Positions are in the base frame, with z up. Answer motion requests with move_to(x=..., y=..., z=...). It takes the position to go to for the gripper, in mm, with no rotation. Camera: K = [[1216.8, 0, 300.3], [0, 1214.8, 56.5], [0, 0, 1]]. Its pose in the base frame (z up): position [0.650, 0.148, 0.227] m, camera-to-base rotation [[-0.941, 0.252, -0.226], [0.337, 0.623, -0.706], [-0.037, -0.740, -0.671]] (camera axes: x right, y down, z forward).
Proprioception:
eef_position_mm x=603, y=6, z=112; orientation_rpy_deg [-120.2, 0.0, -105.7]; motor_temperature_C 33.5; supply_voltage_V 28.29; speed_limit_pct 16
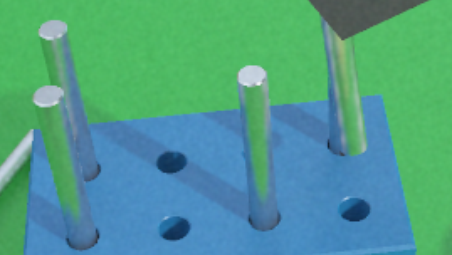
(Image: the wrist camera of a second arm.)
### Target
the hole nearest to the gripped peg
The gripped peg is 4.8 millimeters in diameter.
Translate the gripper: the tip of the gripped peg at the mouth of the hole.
move_to(x=605, y=10, z=101)
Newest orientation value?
[-120.2, 0.0, -105.7]
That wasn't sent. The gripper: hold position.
move_to(x=603, y=6, z=112)
